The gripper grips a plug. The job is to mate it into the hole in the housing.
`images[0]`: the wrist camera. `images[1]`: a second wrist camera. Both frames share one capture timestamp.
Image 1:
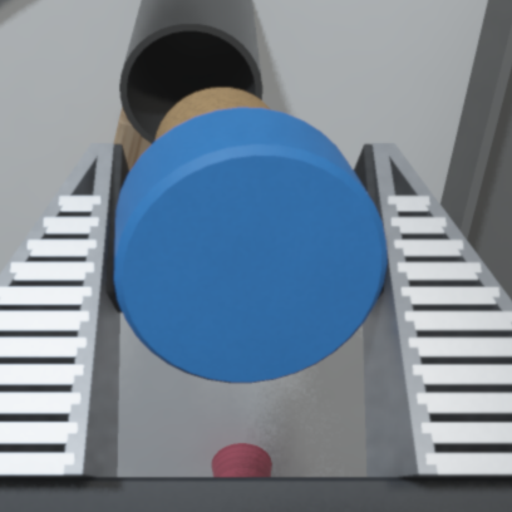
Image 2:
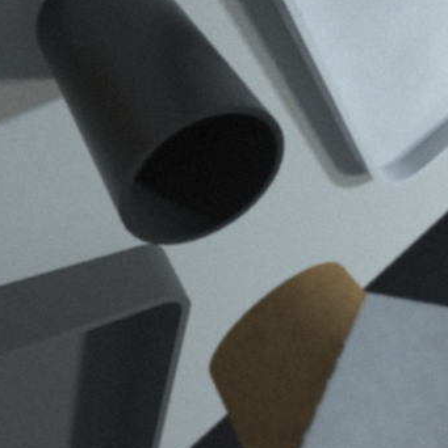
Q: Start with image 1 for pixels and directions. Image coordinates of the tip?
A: (219, 149)
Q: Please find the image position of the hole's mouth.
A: (191, 91)
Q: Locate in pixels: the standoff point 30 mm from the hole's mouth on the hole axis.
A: (185, 163)
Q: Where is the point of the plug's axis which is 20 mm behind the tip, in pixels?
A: (233, 201)
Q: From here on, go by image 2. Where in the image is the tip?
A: (281, 320)
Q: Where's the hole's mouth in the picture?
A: (208, 177)
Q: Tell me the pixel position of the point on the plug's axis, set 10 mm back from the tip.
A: (321, 381)
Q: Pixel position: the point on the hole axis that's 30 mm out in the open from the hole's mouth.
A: (300, 319)
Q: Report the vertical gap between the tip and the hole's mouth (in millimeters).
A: 26
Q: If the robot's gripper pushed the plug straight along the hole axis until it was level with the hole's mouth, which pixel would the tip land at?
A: (207, 201)
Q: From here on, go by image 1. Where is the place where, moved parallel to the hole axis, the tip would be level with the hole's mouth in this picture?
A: (219, 90)
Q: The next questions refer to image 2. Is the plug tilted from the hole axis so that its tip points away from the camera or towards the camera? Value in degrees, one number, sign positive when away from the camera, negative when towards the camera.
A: -7
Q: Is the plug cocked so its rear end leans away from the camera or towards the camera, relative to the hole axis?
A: Away
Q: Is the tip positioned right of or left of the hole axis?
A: Left
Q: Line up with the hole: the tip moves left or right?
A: Right
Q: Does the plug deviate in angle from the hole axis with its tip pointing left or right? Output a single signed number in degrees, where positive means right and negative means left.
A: -1
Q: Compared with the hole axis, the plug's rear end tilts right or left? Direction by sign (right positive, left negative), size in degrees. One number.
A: 1
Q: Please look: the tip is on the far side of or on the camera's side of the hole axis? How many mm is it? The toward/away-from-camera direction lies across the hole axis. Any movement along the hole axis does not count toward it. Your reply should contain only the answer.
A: 5 mm to the far side
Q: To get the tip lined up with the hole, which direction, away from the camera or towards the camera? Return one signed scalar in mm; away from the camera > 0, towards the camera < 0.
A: -5
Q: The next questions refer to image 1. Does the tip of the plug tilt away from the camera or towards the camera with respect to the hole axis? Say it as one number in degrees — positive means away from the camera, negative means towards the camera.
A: 5
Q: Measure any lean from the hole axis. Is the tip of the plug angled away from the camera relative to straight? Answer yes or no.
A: yes
